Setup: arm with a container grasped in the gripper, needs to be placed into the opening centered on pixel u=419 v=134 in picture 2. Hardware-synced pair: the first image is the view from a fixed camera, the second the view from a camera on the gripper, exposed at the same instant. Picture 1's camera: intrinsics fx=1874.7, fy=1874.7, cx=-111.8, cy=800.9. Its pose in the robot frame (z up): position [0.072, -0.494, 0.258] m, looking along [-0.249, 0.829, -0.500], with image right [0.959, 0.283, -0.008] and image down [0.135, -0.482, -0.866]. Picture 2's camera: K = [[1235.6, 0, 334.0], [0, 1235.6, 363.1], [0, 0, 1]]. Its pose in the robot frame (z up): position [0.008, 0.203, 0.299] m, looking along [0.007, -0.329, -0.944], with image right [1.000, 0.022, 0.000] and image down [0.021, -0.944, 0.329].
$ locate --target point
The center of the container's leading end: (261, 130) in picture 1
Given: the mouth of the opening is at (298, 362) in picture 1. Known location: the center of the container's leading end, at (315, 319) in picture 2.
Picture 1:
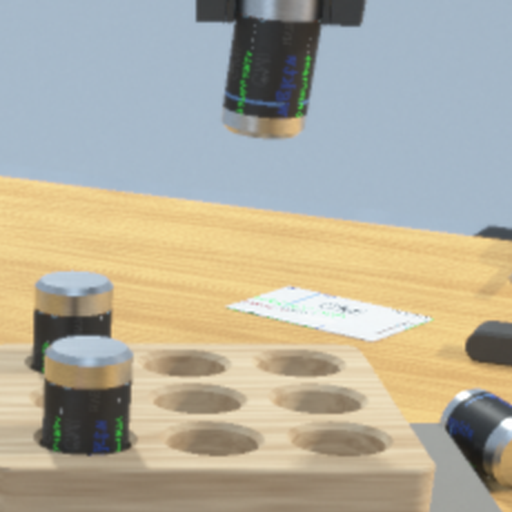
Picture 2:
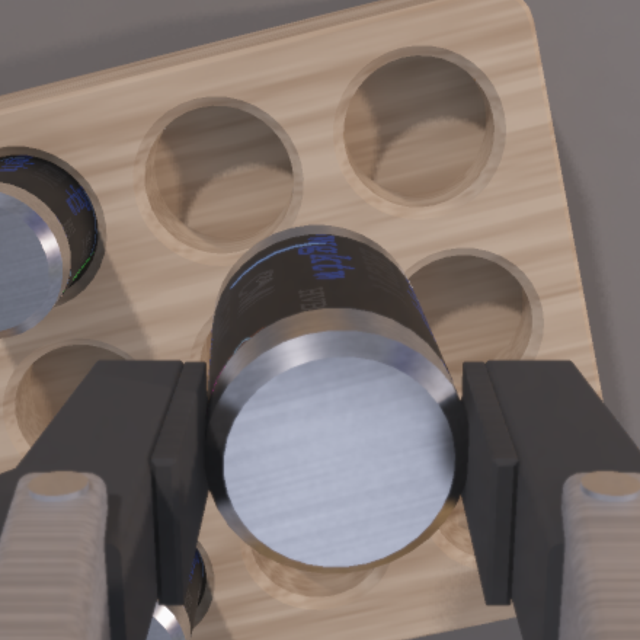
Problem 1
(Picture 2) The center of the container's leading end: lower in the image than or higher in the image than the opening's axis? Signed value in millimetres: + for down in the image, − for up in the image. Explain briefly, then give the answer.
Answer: Leading end at (315, 319), opening at (419, 134)
Gap along the axis ≈ 79.6 mm
Pushed straight in, it lands at (321, 199)
Its miss has a component of 64.6 px down in the image
Scale that way ≈ 5.17 px/mm
Offset = 64.6 / 5.17 = 12.5 mm
=> 12.5
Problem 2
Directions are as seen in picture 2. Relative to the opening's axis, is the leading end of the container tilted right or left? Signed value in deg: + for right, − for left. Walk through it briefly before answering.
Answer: Leading end at (315, 319)
30 mm back along its center line: (330, 407)
If it were straight, that would be at (311, 399)
The difference has a component of 18.9 px right
At about 9.02 px/mm, that's 18.9 / 9.02 = 2.1 mm
Its back end leans asin(2.1 / 30) = 4° that way, so its leading end points left
=> -4
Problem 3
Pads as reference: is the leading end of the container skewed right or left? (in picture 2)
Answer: left
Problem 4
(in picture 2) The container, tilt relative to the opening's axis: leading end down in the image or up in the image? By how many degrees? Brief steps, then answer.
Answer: Leading end at (315, 319)
30 mm back along its center line: (330, 407)
If it were straight, that would be at (311, 399)
The difference has a component of 7.4 px down in the image
At about 8.42 px/mm, that's 7.4 / 8.42 = 0.9 mm
Its back end leans asin(0.9 / 30) = 2° that way, so its leading end points up in the image
=> up, 2 degrees
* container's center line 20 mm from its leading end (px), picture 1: (271, 65)
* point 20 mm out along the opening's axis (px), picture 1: (304, 306)
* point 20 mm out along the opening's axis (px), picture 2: (426, 151)
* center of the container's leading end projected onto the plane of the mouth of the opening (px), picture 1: (240, 369)
